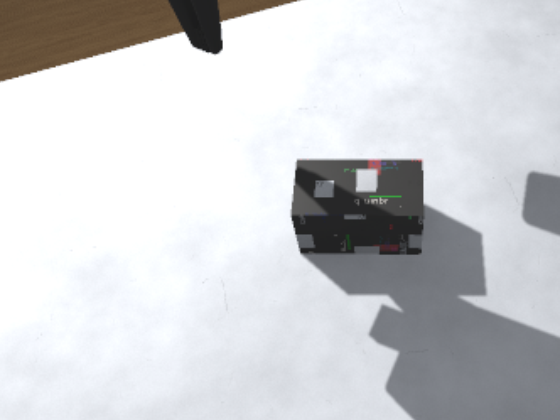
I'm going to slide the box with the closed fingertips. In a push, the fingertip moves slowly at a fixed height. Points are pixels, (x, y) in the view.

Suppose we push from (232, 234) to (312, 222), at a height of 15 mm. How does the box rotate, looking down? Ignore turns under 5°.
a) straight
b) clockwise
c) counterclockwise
a
